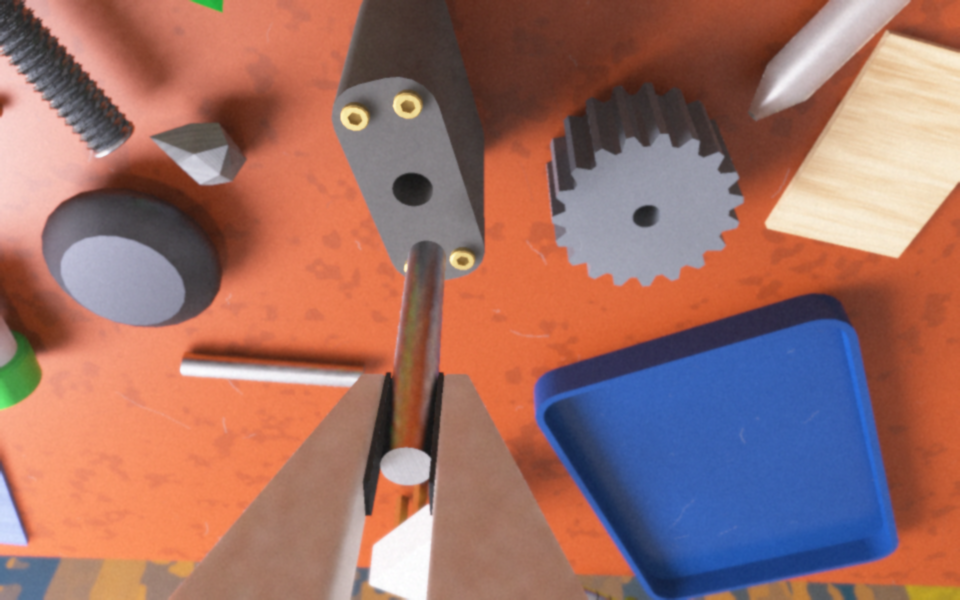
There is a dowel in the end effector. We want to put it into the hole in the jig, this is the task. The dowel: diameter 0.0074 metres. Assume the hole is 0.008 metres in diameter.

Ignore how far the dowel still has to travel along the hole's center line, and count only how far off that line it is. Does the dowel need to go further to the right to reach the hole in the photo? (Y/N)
N
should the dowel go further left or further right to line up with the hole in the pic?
further left
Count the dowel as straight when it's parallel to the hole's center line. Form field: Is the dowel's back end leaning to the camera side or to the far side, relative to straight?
The back end leans 8° to the camera side.
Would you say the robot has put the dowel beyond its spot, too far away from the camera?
Yes
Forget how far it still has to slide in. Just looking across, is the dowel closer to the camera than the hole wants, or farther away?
farther away
